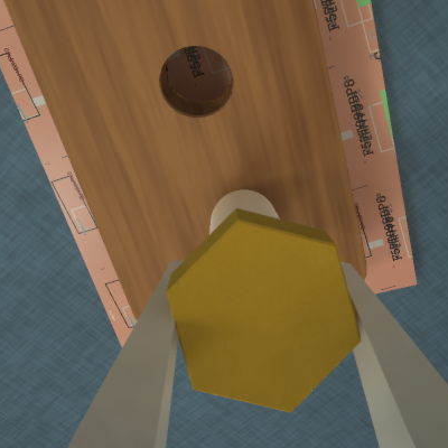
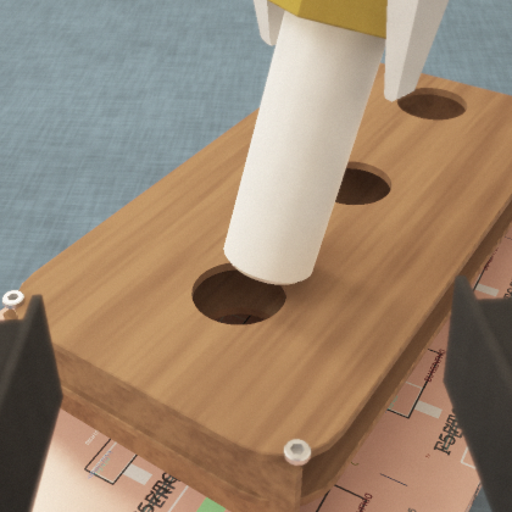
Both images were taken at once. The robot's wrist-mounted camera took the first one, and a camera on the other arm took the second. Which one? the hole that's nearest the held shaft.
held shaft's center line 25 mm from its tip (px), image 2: (288, 189)
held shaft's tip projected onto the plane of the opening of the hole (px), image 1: (243, 215)
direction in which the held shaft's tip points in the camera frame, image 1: [-0.04, -0.02, 1.00]
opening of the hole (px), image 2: (239, 292)
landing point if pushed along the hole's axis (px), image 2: (266, 276)
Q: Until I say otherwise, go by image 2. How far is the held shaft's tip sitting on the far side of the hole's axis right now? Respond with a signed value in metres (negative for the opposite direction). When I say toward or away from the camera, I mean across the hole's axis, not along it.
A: 0.0072
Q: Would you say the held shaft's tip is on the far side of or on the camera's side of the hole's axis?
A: far side
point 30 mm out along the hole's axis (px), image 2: (238, 210)
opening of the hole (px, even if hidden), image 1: (242, 237)
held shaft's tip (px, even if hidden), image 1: (243, 221)
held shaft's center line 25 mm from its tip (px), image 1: (247, 238)
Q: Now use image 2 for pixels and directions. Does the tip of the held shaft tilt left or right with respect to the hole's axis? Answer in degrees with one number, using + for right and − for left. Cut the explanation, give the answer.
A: -14
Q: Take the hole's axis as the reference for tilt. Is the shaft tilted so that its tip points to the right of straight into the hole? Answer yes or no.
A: no
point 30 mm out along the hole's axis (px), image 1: (245, 283)
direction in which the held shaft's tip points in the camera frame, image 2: [-0.22, 0.86, 0.46]
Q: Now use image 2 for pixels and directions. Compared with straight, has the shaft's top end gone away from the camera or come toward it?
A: Away
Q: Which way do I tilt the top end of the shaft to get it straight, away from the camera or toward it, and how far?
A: Toward the camera, 11 degrees
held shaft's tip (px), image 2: (266, 263)
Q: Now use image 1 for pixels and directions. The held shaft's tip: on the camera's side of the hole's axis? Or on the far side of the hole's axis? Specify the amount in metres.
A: 0.0109 m to the camera's side
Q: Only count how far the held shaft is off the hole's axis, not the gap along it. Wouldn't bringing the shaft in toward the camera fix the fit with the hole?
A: No
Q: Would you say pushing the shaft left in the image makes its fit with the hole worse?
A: No
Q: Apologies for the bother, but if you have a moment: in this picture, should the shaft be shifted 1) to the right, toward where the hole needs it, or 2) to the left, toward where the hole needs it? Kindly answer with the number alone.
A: 2
